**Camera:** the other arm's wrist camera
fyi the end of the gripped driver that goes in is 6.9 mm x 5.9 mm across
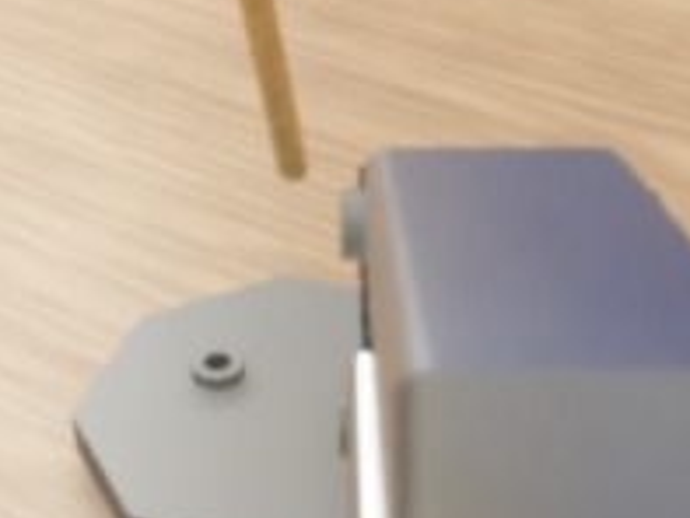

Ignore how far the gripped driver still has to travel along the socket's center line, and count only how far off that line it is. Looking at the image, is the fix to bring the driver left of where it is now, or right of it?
The fix is to bring it left.
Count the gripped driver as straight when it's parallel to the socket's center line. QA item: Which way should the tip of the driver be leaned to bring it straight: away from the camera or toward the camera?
The tip should be leaned 10° toward the camera.
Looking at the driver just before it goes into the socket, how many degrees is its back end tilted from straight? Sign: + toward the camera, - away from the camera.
+10°
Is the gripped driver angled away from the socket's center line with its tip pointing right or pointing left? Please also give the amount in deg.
8° right
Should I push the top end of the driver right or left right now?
Right
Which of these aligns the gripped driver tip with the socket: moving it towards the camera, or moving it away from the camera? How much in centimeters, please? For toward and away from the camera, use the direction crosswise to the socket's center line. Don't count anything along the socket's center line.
2.21 cm towards
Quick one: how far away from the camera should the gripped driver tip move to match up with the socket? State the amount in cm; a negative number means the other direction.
-2.21
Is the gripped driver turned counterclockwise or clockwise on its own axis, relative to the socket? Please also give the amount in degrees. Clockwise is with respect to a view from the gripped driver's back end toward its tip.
Unclear from this view: somewhere between 12° clockwise and 32° counterclockwise. I'd look again from closer, or from another side.
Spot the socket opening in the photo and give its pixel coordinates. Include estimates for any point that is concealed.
(217, 361)
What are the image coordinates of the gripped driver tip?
(294, 173)
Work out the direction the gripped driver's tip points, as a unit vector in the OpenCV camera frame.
[0.15, 0.65, 0.75]
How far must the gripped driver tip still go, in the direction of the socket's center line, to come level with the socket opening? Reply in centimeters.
3.40 cm
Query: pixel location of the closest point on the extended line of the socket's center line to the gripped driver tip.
(206, 233)
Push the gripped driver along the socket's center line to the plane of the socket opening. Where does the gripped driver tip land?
(299, 299)
